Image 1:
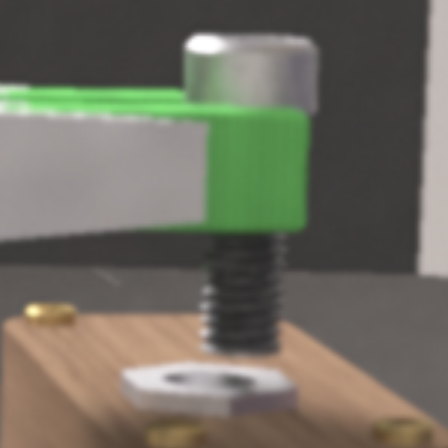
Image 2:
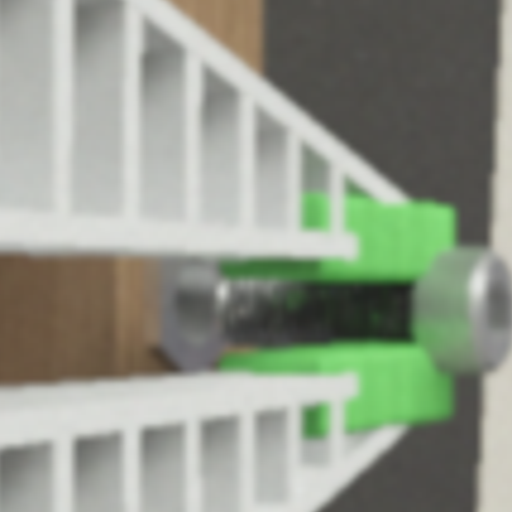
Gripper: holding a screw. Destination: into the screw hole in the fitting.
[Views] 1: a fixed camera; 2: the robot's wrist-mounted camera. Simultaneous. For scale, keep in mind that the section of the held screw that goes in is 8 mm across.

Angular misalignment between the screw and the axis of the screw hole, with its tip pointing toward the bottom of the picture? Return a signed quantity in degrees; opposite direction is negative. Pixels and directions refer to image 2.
0
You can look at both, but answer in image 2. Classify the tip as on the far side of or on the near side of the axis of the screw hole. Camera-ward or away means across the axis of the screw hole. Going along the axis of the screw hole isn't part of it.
far side
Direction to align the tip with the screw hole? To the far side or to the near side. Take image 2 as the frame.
near side
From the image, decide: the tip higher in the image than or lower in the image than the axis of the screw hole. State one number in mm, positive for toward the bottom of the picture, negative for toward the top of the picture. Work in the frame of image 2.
1.1
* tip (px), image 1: [241, 352]
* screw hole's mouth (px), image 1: [209, 379]
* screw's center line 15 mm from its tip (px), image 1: [246, 194]
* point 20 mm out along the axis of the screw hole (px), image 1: [216, 170]
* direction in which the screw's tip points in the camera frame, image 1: [-0.03, 0.99, 0.13]
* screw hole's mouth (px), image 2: [196, 300]
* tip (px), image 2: [232, 311]
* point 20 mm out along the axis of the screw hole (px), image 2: [372, 301]
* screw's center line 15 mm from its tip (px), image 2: [363, 311]
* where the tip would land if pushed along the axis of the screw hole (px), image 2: [208, 311]
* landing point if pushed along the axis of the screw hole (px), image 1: [240, 381]
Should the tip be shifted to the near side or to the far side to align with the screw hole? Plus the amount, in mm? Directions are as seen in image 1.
0.4 mm to the far side
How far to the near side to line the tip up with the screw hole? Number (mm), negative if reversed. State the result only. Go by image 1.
-0.4
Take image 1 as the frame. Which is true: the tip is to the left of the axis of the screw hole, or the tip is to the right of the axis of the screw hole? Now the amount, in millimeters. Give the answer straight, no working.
2.9 mm right
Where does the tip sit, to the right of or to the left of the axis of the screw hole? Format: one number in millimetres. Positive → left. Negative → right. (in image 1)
-2.9
